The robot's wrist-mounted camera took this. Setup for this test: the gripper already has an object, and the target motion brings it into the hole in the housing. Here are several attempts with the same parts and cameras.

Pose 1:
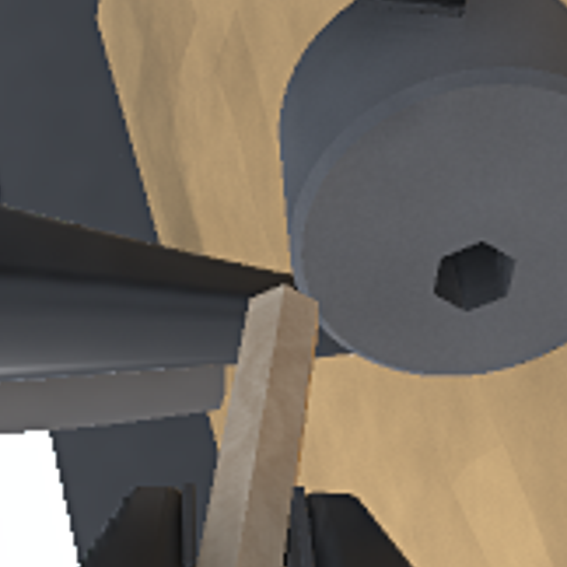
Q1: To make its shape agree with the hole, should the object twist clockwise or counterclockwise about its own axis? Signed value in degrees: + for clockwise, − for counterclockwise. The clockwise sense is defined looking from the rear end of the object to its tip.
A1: 4
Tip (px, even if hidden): x=284, y=314

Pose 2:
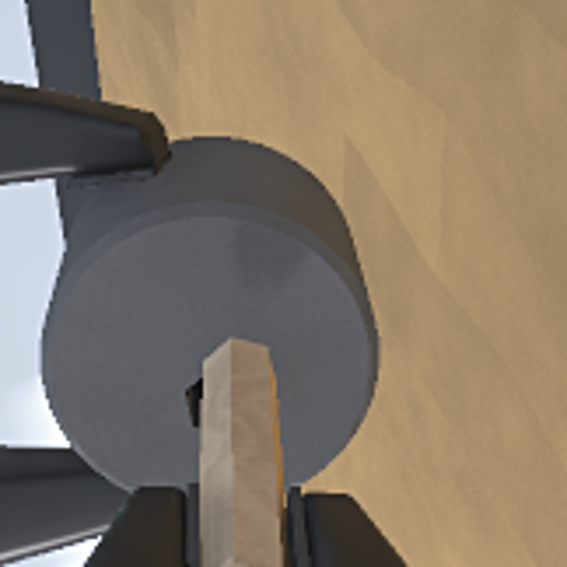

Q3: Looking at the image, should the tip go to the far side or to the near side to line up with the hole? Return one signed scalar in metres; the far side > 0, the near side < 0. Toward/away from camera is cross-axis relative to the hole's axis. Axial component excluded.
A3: 0.0085

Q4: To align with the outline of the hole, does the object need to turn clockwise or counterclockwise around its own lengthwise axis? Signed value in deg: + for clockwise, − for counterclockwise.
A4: 4
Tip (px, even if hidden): x=239, y=369

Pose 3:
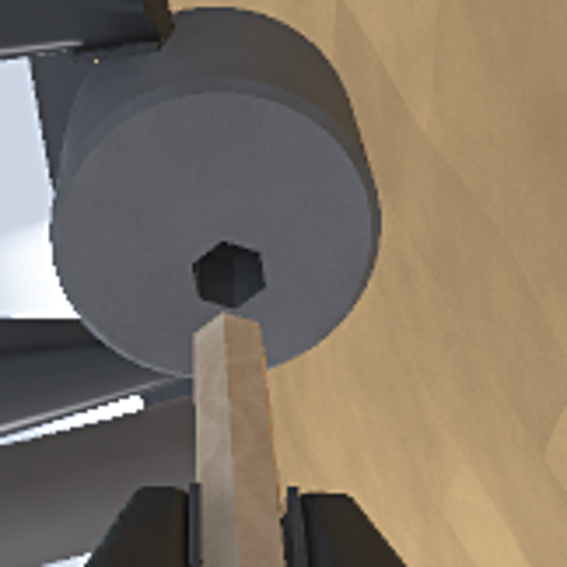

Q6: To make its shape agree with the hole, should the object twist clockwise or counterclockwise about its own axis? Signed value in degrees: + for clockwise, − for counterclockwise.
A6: 0
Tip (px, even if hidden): x=229, y=343
